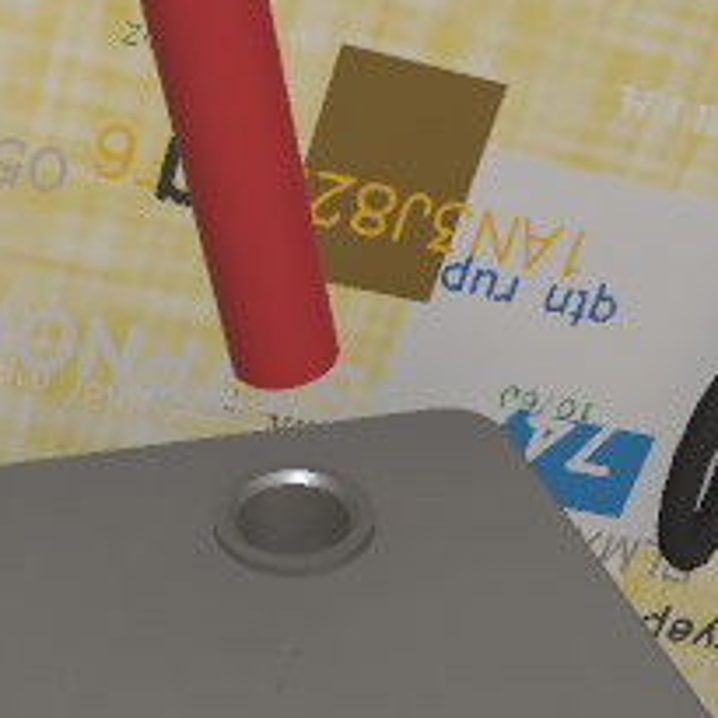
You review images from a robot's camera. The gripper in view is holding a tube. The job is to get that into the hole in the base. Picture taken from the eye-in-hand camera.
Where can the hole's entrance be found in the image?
(292, 510)

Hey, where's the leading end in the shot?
(284, 356)

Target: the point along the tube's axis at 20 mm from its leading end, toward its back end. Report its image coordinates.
(258, 237)

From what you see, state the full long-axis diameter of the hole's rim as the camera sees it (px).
113 px

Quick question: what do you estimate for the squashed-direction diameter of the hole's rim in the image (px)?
73 px

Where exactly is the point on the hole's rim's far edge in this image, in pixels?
(290, 476)

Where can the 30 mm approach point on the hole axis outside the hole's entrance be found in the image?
(281, 336)

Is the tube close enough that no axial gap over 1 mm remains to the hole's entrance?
No

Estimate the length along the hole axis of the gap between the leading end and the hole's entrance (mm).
26.5 mm

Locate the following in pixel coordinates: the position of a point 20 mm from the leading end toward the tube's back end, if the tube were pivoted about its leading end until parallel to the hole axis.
(276, 229)

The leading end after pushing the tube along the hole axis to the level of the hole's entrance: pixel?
(294, 508)

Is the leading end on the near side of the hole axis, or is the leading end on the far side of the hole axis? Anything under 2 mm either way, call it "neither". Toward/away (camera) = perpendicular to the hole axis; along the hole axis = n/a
neither

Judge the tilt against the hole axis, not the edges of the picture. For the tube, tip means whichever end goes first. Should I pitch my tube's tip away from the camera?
No.

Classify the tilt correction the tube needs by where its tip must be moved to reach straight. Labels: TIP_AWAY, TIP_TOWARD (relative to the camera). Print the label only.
TIP_TOWARD
